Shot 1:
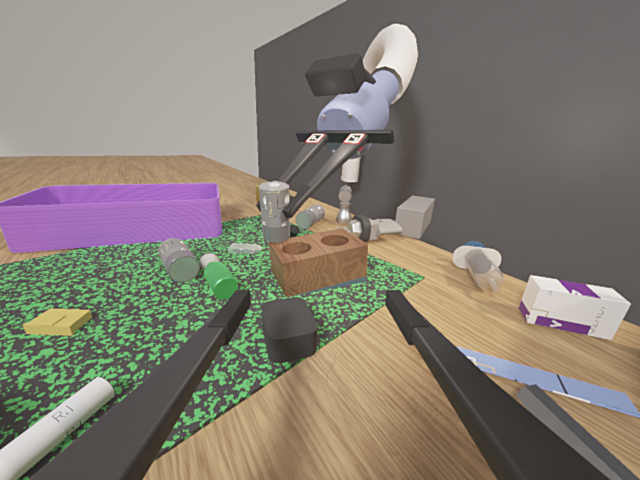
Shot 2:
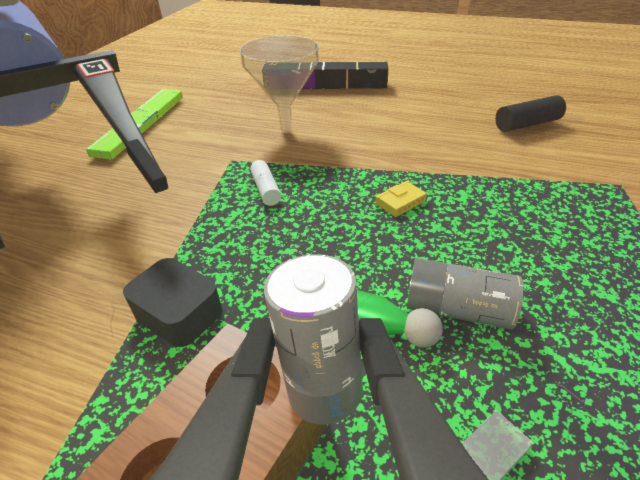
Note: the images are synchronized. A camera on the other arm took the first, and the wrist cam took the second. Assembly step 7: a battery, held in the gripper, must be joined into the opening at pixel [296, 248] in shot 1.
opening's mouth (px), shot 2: x=243, y=384
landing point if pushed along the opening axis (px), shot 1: x=276, y=239
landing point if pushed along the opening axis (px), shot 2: x=325, y=395
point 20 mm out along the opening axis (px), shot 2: x=237, y=348
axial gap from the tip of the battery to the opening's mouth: 3.3 mm
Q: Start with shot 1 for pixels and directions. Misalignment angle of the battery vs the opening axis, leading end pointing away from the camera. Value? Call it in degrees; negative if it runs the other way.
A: 6
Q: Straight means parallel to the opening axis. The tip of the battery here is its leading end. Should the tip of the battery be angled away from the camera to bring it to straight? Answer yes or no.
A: no
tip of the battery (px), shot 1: x=276, y=236
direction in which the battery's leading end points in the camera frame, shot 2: [0.10, 0.81, 0.58]
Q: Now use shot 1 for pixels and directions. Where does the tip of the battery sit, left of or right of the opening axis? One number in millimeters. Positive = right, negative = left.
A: -17.5
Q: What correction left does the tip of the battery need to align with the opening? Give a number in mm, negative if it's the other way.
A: -17.5
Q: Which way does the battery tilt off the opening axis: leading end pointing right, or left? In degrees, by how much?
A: 3° left
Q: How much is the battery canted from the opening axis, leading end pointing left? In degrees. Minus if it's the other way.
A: 3
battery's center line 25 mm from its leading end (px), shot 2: x=318, y=342
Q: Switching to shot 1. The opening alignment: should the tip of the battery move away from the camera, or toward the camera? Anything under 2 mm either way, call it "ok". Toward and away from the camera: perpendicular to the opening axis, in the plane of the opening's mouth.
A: toward
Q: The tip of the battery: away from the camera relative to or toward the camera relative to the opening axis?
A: away
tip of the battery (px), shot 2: x=325, y=390
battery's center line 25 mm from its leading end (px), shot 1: x=275, y=212
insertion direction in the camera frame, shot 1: [0.03, 0.92, 0.40]
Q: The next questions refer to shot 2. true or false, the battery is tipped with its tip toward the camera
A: true
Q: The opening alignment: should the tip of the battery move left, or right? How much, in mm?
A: 28.6 mm left
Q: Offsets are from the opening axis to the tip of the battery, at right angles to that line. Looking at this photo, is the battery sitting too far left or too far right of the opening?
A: It's sitting too far right.
